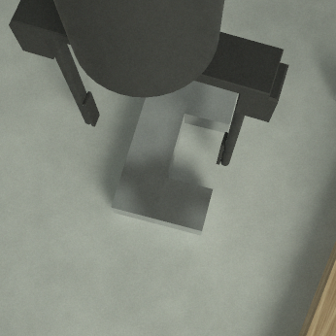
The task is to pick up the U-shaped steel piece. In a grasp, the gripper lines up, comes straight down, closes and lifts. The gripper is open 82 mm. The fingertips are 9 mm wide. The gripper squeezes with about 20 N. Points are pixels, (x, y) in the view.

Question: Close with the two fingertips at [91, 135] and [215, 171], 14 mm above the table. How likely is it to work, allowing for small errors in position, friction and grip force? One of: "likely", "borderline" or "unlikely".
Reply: borderline
